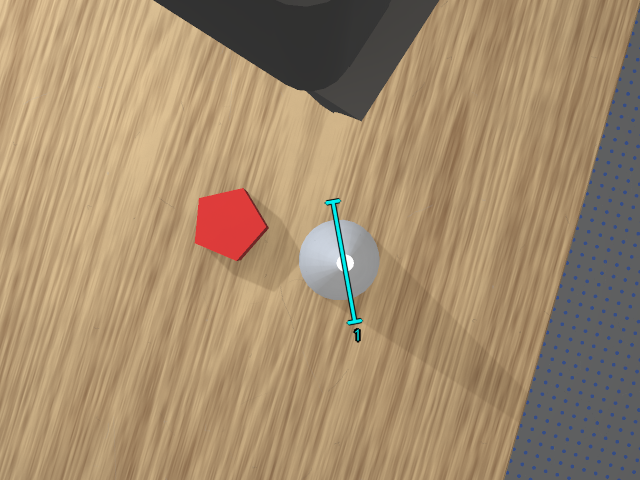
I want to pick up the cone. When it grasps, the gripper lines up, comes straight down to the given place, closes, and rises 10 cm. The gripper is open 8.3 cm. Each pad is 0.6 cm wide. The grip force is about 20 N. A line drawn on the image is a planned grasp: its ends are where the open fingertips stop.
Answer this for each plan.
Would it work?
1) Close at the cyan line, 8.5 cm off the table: Yes
